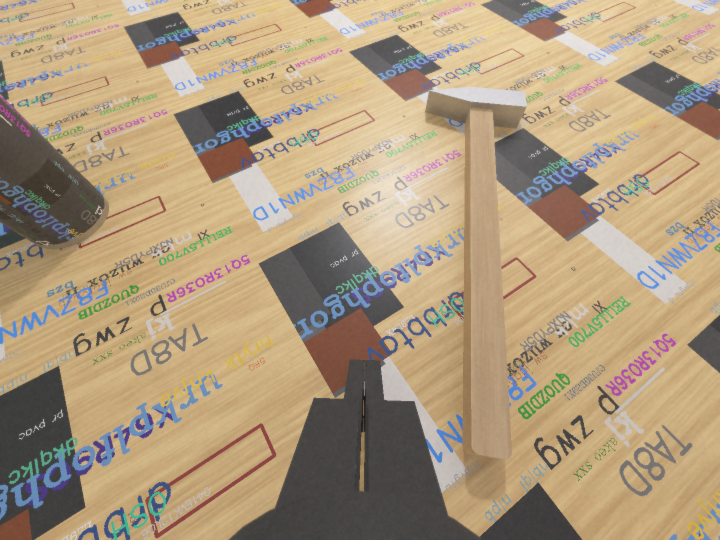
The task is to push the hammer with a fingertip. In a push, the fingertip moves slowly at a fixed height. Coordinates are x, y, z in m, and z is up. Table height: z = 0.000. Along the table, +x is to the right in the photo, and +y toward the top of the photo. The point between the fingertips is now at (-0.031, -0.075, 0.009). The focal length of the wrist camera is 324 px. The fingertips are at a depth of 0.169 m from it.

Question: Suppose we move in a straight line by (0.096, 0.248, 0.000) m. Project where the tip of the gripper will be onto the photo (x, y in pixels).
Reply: (469, 89)

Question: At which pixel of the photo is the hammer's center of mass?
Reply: (482, 125)

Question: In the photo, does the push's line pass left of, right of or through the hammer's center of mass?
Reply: Left of it

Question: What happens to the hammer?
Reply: It slides, and turns clockwise by about 20° (seen from above).
